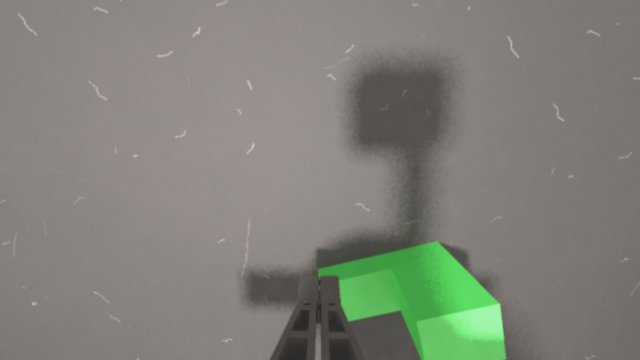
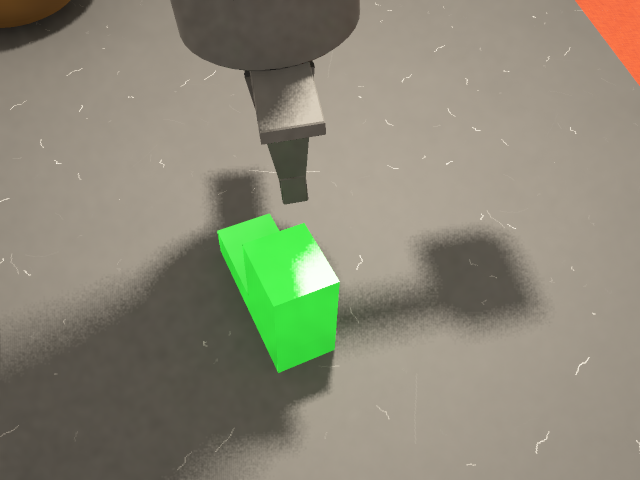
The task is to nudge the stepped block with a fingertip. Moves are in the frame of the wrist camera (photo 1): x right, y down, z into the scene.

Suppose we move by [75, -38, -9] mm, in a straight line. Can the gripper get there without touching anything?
Yes
